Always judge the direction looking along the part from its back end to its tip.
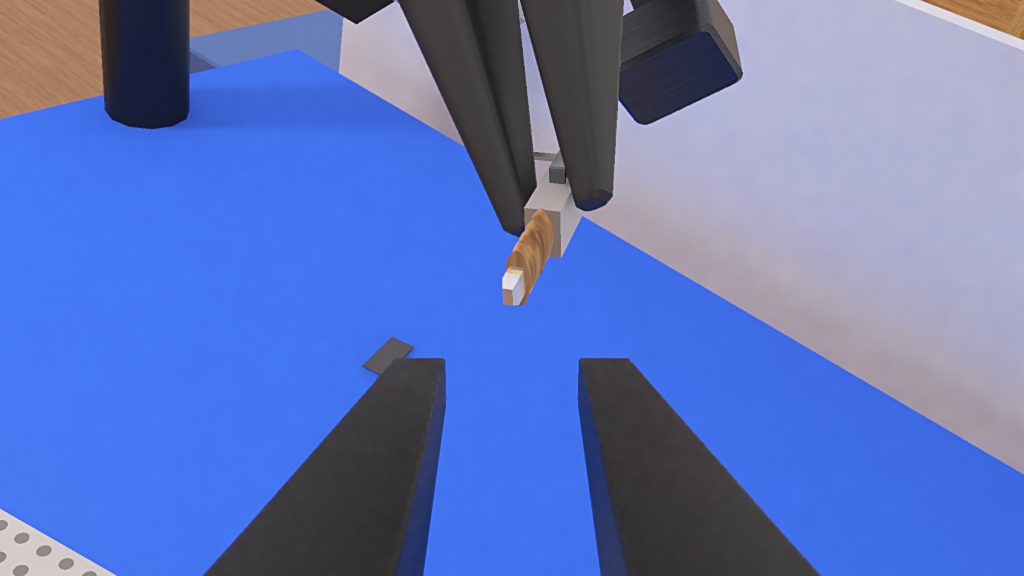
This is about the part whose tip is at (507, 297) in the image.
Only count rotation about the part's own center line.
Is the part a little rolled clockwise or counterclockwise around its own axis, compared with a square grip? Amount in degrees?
29 degrees counterclockwise
